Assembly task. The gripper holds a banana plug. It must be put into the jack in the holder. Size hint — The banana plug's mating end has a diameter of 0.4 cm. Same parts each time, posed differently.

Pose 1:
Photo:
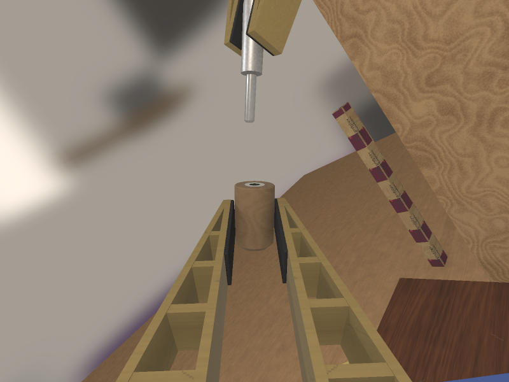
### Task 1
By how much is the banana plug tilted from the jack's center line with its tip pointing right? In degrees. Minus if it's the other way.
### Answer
-2.6
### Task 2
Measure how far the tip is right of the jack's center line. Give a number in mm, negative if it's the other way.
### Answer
-2
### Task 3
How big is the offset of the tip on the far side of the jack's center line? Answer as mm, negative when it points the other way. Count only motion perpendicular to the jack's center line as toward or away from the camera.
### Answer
-2
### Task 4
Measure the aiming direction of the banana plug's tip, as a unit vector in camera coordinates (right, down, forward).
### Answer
[-0.05, 0.98, 0.20]

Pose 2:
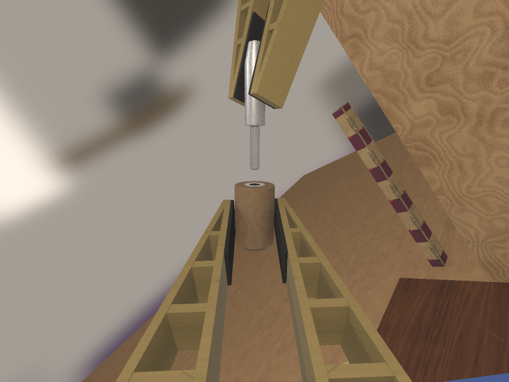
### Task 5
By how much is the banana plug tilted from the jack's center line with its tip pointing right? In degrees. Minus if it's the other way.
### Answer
0.0
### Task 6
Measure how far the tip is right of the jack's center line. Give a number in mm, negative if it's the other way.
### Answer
0
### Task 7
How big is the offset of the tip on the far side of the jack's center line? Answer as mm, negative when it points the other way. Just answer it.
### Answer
0
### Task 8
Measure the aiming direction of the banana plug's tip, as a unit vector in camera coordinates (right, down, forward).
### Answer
[0.00, 0.97, 0.23]

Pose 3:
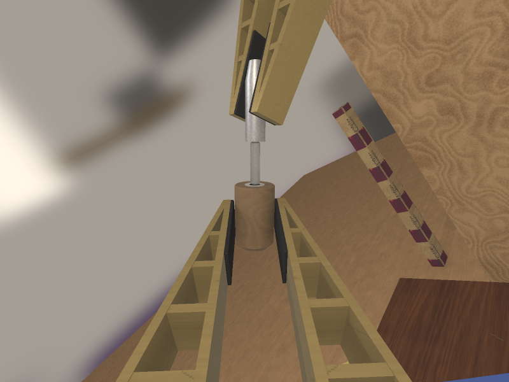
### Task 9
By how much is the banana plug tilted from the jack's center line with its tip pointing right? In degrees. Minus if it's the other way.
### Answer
-0.1
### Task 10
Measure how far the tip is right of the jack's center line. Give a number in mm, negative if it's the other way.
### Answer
0
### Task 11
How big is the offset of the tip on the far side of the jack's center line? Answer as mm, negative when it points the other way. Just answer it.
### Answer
0
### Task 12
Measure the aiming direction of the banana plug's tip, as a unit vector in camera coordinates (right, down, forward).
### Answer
[-0.01, 0.97, 0.22]

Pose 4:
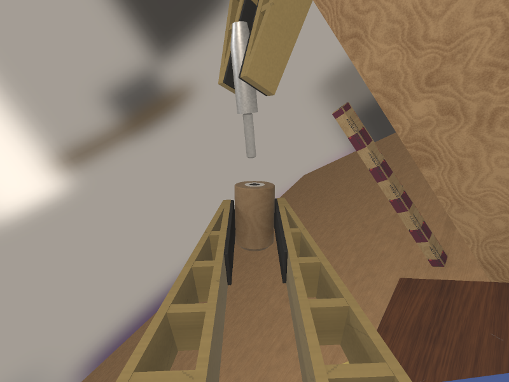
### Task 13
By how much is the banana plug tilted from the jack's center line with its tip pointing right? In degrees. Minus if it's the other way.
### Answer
+5.0
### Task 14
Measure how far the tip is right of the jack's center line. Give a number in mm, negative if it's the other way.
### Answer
-1
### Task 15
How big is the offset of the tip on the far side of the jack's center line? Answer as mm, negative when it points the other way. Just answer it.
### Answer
+1
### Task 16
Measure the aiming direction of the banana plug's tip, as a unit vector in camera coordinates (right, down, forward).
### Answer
[0.08, 0.94, 0.34]

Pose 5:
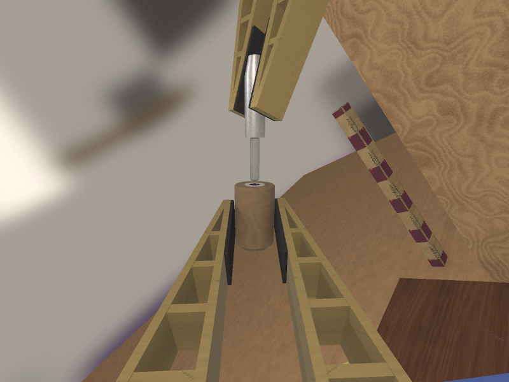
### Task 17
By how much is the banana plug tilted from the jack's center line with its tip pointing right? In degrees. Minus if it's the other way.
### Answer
-0.1
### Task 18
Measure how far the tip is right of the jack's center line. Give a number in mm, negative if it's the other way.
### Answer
0
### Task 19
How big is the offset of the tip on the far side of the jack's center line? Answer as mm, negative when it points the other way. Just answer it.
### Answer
0
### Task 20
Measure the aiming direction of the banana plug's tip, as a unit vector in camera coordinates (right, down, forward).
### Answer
[0.00, 0.97, 0.23]

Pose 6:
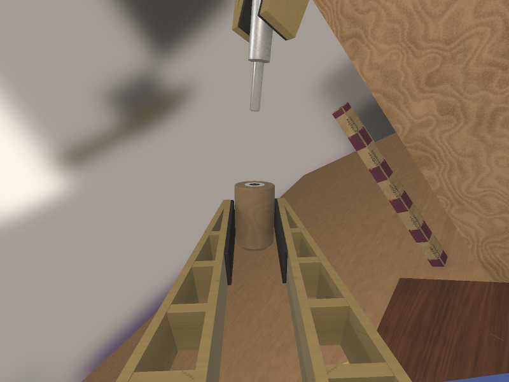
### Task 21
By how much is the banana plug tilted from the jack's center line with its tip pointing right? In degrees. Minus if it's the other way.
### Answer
-4.9
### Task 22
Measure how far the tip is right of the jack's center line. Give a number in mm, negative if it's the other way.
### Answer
0
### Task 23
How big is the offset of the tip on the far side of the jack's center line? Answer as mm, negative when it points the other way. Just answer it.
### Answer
-1
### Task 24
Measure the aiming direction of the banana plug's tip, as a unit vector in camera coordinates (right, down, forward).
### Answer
[-0.09, 0.94, 0.33]

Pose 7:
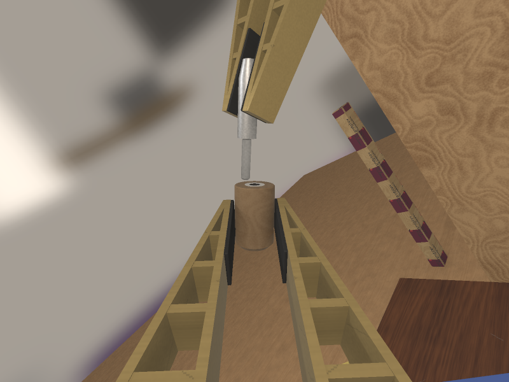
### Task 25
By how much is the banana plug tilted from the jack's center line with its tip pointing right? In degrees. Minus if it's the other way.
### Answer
-2.2
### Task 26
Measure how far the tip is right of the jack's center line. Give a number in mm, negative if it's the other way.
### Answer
-4
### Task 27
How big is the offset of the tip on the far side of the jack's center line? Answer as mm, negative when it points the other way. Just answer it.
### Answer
+5
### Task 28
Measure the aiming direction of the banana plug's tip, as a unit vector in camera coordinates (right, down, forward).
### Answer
[-0.04, 0.96, 0.27]

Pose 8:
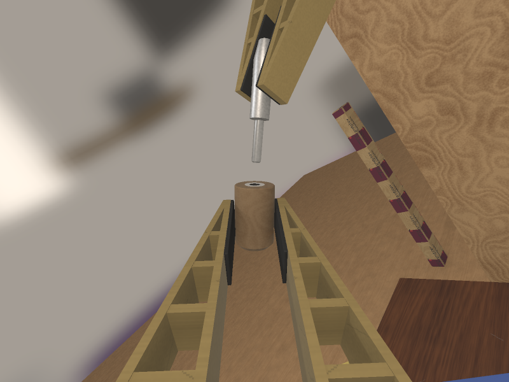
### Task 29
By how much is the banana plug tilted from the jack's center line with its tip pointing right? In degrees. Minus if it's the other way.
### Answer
-4.1
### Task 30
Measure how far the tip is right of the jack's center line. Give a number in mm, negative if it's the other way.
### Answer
+1
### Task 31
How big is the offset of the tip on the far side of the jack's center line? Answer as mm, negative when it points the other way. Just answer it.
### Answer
+1
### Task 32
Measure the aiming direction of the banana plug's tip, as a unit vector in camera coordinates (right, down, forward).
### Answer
[-0.08, 0.99, 0.14]
